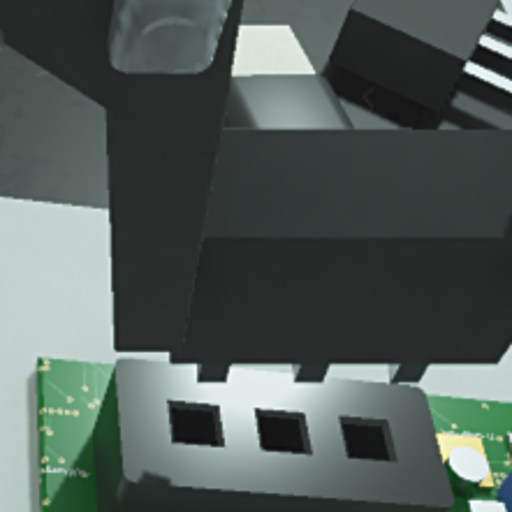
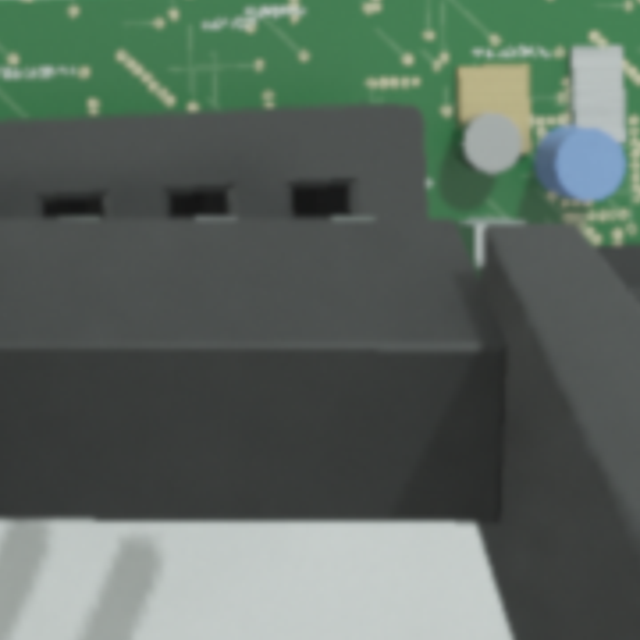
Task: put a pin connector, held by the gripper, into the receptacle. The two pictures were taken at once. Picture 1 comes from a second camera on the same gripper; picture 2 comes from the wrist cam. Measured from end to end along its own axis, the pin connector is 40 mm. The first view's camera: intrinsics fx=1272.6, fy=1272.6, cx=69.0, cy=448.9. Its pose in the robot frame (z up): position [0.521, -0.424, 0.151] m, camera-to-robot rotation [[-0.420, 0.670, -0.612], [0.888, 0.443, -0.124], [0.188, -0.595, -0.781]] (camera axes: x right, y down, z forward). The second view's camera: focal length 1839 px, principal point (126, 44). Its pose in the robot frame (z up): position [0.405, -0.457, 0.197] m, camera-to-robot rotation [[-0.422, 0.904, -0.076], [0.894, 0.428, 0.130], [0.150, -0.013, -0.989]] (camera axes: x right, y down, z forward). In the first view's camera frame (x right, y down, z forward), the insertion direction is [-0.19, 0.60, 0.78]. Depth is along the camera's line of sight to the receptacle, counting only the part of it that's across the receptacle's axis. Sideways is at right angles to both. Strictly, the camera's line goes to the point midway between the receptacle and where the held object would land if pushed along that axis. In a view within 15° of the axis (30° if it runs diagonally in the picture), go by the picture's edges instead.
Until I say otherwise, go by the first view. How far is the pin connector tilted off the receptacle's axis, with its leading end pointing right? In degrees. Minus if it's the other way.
3
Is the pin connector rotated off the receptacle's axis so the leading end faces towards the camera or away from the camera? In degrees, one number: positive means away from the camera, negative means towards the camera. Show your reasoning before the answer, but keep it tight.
If it were straight, the pin connector would be seen about 46° from end-on
It's seen about 29° from end-on
Its rear end leans 46 - 29 = 17° towards the camera, so its leading end points away from the camera
Answer: 17
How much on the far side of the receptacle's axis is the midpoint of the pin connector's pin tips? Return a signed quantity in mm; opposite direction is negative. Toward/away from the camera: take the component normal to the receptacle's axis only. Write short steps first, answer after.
Leading end at (306, 370), receptacle at (283, 431)
Gap along the axis ≈ 12.3 mm
Pushed straight in, it lands at (275, 430)
Its miss has a component of 2.7 px towards the camera
Scale that way ≈ 5.53 px/mm
Offset = 2.7 / 5.53 = 0.5 mm
Answer: -0.5
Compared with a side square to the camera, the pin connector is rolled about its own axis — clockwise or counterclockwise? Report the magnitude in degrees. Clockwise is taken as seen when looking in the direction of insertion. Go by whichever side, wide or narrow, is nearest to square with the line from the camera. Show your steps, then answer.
Across its leading end, its midline runs from (196, 370) to (416, 370)
Square to the camera, that would run from (203, 332) to (412, 410)
So it's rolled about 23° counterclockwise
Answer: 23° counterclockwise
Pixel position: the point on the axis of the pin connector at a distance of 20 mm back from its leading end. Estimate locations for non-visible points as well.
(338, 289)
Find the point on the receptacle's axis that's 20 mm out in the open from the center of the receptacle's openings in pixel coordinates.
(335, 330)
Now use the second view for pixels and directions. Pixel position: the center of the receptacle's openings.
(200, 223)
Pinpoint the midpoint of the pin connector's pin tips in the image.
(216, 235)
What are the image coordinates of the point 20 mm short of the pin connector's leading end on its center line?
(220, 321)
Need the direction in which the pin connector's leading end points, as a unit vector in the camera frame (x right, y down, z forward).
[0.03, -0.23, 0.97]
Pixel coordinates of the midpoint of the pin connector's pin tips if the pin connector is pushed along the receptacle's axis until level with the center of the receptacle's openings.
(190, 224)
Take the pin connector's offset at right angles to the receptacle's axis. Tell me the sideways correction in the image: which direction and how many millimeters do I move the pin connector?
Right, 1.0 mm
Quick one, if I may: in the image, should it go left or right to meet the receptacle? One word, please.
right
